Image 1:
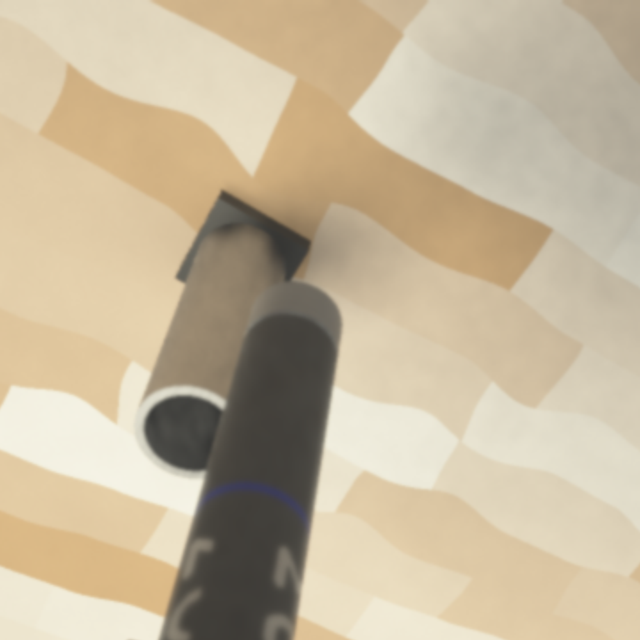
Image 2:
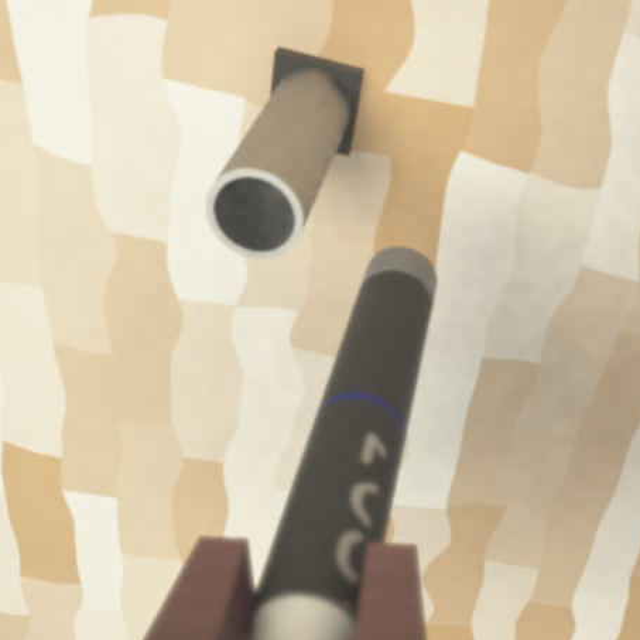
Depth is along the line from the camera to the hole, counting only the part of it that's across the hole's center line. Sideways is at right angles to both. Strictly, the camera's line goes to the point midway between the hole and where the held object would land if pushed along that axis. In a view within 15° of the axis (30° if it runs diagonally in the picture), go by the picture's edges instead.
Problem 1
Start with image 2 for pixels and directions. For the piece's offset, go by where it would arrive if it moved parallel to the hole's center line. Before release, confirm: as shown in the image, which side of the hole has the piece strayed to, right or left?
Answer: Right

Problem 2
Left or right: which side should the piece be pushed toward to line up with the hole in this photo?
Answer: left

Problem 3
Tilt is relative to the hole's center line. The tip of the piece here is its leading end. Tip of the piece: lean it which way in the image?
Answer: Left

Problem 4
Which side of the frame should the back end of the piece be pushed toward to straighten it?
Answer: Right
